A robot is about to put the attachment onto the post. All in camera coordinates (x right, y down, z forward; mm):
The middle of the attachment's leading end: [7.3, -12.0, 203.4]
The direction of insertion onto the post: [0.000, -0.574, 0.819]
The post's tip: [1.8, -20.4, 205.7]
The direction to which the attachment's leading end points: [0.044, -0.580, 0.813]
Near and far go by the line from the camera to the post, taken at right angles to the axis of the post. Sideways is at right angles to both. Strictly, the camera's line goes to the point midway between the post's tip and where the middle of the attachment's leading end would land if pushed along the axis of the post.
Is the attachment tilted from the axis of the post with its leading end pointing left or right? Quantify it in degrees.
right, 3 degrees

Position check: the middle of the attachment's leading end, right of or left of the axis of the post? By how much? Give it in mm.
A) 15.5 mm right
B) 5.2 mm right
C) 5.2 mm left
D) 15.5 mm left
B

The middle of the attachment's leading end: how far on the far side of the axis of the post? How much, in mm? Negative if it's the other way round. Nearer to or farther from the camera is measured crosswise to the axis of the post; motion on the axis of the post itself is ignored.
5.8
